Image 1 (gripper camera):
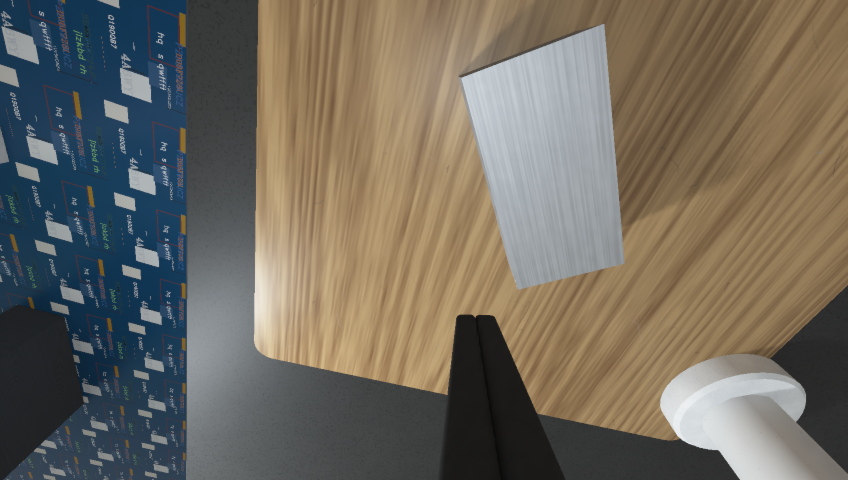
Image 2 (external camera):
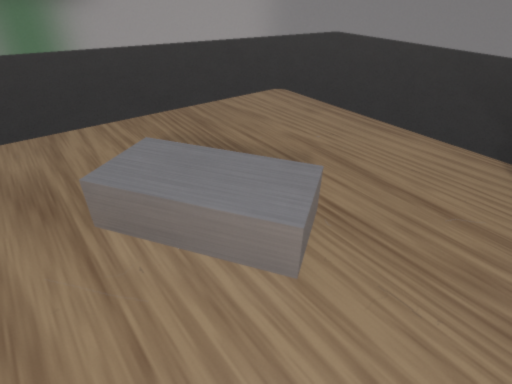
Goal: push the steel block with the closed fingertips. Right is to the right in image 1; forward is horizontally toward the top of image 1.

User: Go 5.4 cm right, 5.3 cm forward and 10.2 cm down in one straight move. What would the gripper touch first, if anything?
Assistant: The steel block
